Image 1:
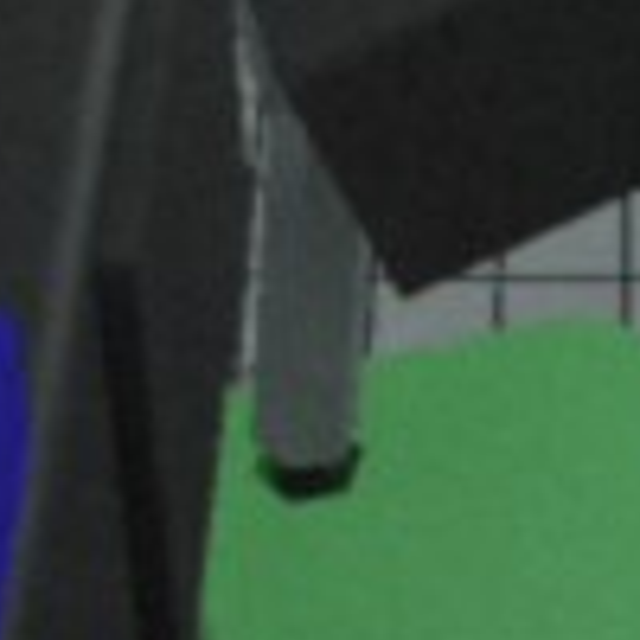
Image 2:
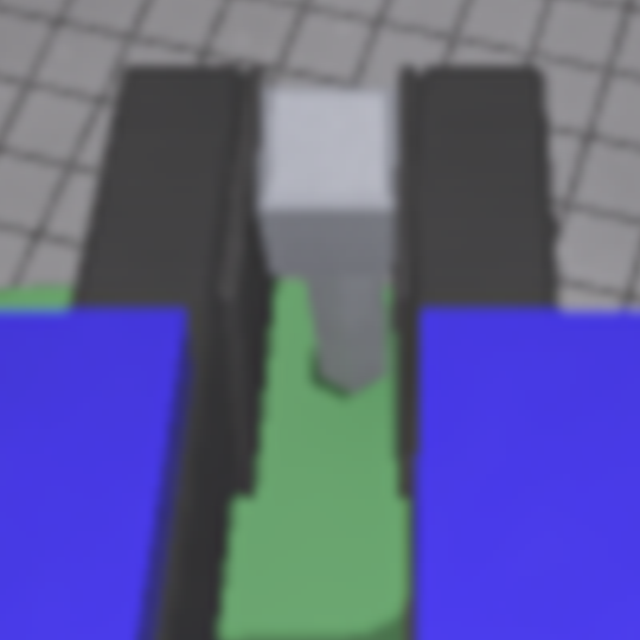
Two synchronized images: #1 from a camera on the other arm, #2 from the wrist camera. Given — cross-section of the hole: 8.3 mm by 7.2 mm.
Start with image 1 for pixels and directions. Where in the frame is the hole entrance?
[308, 461]
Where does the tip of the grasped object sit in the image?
[303, 435]
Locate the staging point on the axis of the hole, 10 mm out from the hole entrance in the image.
[302, 367]
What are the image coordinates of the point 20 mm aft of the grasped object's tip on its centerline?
[317, 225]
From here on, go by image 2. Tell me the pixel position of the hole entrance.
[344, 364]
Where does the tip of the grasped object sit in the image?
[354, 358]
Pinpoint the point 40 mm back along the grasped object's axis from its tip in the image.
[334, 193]
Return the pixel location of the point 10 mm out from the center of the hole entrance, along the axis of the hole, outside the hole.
[334, 320]
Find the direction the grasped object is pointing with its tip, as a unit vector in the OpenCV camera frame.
[0.00, 0.45, 0.89]
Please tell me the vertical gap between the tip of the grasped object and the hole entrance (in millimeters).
1 mm
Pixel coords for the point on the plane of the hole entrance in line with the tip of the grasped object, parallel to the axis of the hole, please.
[356, 364]
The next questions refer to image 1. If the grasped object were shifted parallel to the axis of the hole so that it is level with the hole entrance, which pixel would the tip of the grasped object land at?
[304, 448]
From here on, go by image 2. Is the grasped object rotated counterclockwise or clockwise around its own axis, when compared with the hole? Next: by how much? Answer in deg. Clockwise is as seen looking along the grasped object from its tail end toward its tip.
0°
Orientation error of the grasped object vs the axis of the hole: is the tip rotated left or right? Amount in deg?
Left, 2°
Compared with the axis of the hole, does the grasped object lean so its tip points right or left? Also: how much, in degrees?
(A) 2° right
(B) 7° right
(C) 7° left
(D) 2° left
D
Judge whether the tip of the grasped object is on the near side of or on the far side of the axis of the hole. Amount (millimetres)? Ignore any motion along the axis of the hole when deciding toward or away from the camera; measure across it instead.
0 mm
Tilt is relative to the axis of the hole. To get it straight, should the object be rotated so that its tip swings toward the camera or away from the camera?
Toward the camera
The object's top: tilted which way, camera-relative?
Toward the camera.
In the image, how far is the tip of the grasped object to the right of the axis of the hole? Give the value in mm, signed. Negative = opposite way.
1
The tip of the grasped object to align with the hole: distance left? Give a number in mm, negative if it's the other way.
1
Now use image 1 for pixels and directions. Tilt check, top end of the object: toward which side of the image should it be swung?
Left
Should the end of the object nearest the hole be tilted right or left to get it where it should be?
right
